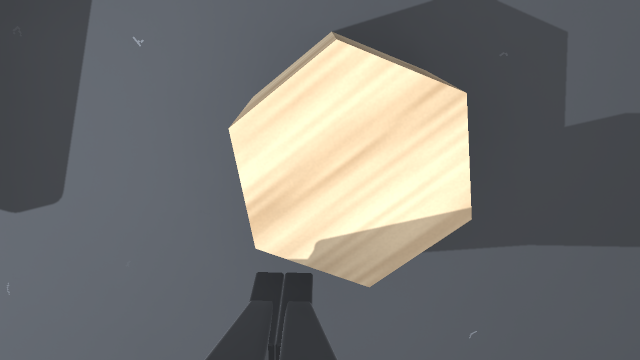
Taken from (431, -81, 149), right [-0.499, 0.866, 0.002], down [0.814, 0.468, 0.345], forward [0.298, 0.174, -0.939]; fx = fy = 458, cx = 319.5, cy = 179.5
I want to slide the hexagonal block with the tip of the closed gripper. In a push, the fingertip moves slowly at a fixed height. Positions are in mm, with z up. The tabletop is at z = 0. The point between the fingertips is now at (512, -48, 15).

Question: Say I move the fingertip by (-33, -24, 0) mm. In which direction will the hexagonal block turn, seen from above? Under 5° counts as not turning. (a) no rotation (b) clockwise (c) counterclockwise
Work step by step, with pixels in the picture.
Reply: The push goes from (284, 282) to (265, 167).
In the picture, it goes mostly up.
The center of mass is at (349, 150). Projected to the push's height, it's at (347, 144).
The push's line passes left of the center of mass.
Pushing up, left of the center of mass, turns it clockwise.
Answer: b
